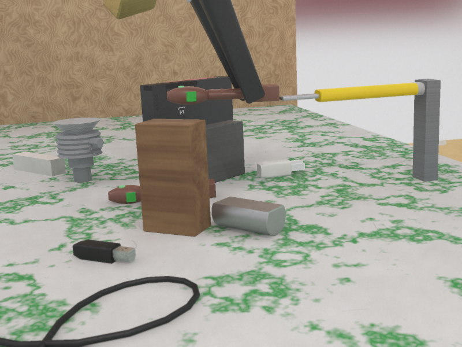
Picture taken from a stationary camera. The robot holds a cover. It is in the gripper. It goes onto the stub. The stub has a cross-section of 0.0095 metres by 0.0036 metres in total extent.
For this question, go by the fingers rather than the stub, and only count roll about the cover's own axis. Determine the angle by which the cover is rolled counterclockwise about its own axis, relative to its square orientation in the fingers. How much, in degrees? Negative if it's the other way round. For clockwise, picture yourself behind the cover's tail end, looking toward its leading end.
0
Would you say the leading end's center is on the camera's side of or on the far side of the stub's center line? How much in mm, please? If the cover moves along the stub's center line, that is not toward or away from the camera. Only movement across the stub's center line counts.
Unclear from this view: somewhere between 5.0 mm to the camera's side and 6.0 mm to the far side. I'd look again from closer, or from another side.
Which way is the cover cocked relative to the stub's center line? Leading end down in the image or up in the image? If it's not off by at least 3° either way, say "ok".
ok
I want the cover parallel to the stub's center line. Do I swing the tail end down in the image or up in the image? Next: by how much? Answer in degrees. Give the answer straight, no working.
2° down
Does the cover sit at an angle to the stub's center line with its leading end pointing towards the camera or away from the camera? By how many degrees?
7° towards
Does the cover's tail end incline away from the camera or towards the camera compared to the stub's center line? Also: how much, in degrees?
7° away
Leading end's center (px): (277, 92)
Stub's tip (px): (280, 98)
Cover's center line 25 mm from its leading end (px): (247, 93)
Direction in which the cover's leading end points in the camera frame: [0.99, -0.05, 0.11]
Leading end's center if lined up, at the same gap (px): (277, 98)
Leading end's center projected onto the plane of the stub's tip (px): (280, 92)
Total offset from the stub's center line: 5.3 mm
